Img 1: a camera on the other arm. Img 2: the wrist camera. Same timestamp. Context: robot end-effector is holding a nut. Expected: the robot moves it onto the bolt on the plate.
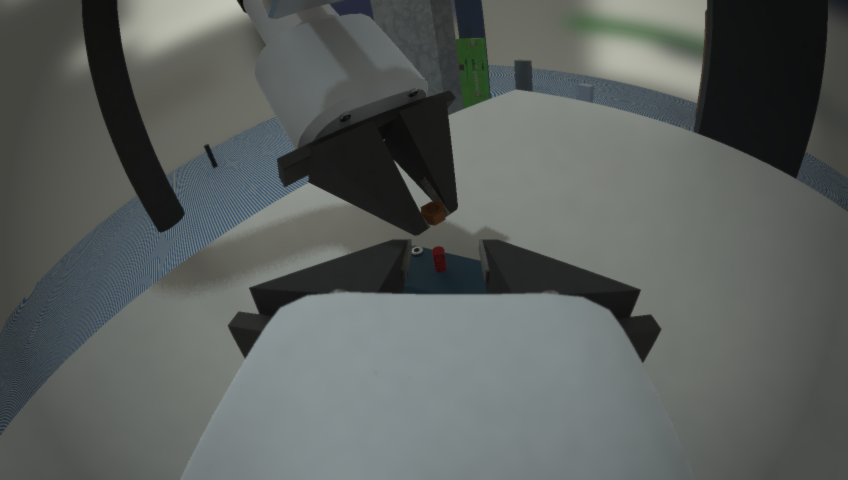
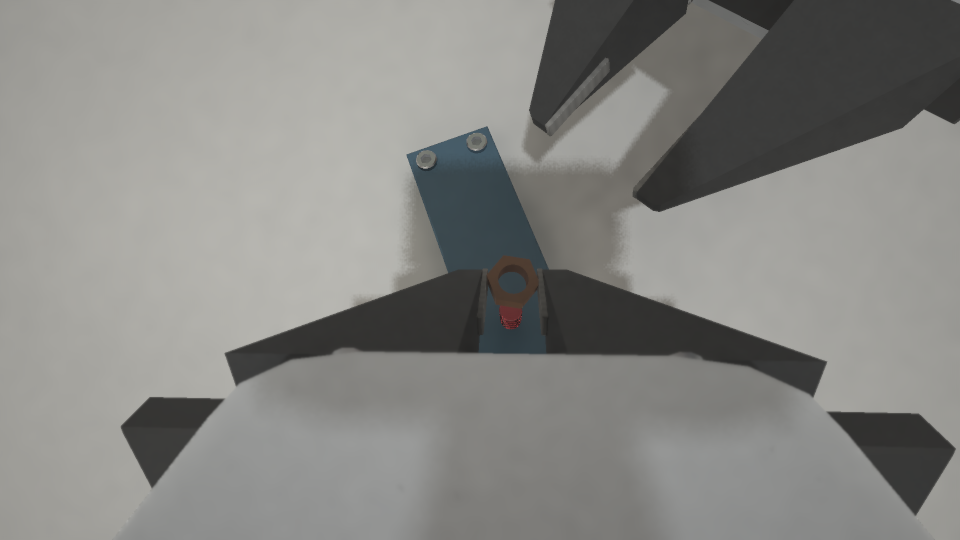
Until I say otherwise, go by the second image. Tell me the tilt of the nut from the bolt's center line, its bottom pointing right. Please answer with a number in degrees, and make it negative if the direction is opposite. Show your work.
Bottom at [511, 285]
10 mm back along its center line: [514, 272]
If it were straight, that would be at [511, 272]
The difference has a component of 3.0 px right
At about 5.12 px/mm, that's 3.0 / 5.12 = 0.6 mm
Its tail end leans asin(0.6 / 10) = 3° that way, so its bottom points left
Answer: -3
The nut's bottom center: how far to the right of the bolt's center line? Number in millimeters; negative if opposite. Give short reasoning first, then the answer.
Bottom at [511, 285], bolt at [510, 309]
Gap along the axis ≈ 19.2 mm
Pushed straight on, it lands at [511, 305]
Its miss has a component of 1.3 px right
Scale that way ≈ 3.92 px/mm
Offset = 1.3 / 3.92 = 0.3 mm
Answer: 0.3
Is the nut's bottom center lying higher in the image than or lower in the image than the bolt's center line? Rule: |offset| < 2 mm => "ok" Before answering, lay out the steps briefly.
Bottom at [511, 285], bolt at [510, 309]
Gap along the axis ≈ 19.2 mm
Pushed straight on, it lands at [511, 305]
Its miss has a component of 4.1 px toward the top of the picture
Scale that way ≈ 3.83 px/mm
Offset = 4.1 / 3.83 = 1.1 mm
Answer: ok
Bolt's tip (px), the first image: [438, 250]
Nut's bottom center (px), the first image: [434, 218]
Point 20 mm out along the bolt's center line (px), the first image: [432, 215]
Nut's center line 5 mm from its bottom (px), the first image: [432, 208]
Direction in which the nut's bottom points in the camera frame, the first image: [0.19, 0.73, 0.65]
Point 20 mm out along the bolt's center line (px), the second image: [510, 289]
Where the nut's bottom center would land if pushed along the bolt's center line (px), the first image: [439, 251]
